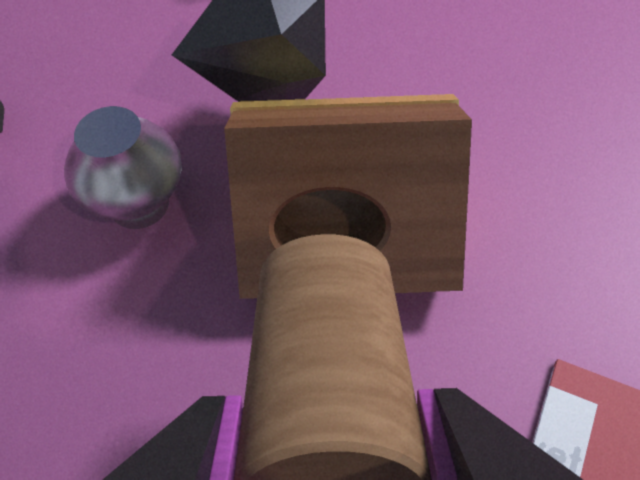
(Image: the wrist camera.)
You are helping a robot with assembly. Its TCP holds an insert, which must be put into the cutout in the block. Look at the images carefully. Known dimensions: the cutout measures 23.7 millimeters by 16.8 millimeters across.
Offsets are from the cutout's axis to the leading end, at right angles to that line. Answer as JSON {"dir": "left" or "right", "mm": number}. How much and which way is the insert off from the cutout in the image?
{"dir": "left", "mm": 1}
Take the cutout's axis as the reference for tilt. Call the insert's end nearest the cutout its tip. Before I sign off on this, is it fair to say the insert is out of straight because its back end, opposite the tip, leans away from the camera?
Yes
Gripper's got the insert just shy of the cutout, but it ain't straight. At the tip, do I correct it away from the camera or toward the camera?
Away
